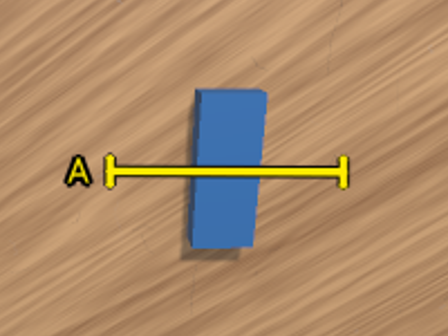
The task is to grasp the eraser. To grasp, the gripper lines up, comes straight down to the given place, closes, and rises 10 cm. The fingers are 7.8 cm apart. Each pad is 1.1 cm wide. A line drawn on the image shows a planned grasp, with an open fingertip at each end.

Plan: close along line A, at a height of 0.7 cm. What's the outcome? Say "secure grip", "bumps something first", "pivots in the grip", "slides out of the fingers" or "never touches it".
secure grip
